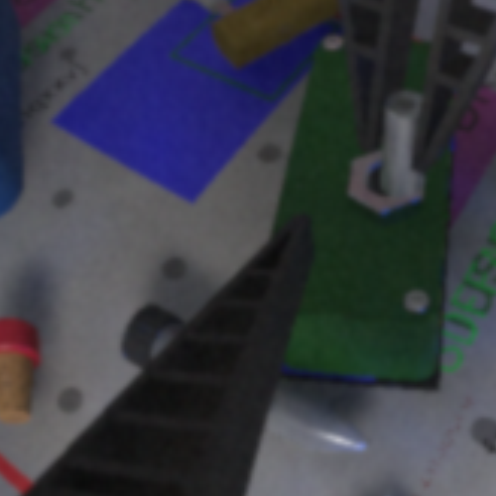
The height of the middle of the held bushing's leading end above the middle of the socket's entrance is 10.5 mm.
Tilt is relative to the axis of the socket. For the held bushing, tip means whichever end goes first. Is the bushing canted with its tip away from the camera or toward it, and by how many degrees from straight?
Tip toward the camera, 7°
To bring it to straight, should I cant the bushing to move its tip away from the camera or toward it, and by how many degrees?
Tip away from the camera, 7°
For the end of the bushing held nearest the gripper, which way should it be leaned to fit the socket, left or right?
left
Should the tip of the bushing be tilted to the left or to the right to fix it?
The tip should be tilted to the right.
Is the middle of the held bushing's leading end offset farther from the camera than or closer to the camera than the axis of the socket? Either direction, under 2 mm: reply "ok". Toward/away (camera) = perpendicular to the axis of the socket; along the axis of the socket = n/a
Closer
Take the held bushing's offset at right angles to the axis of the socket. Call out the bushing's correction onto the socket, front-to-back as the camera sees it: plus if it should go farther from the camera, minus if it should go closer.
+10 mm
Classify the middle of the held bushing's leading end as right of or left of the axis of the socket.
Right
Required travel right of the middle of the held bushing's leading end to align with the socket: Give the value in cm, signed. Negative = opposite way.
-0.4
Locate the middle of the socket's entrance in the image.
(386, 178)
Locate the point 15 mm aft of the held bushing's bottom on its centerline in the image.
(403, 138)
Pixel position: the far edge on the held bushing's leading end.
(400, 170)
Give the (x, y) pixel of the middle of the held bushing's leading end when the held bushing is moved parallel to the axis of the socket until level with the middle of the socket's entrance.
(401, 209)
